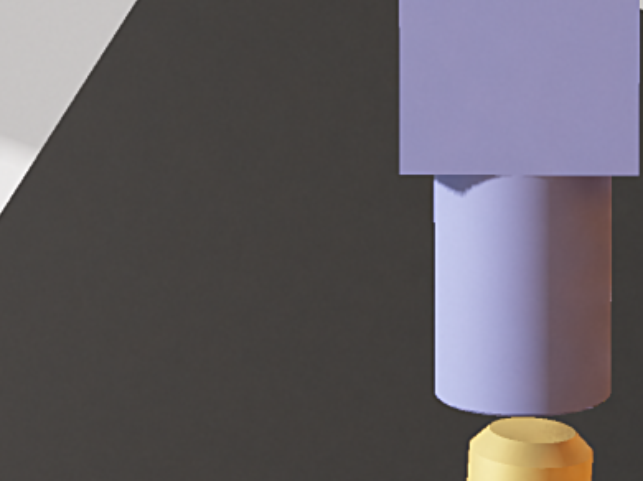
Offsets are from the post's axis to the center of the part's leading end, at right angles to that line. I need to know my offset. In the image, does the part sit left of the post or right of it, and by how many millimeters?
Left of it, 1.3 mm

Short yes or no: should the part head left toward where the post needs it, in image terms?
No

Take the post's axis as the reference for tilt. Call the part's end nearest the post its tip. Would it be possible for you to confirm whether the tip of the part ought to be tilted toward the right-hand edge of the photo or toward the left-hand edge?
It ought to be tilted toward the left-hand edge.

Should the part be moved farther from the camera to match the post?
Yes

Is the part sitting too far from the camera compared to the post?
No
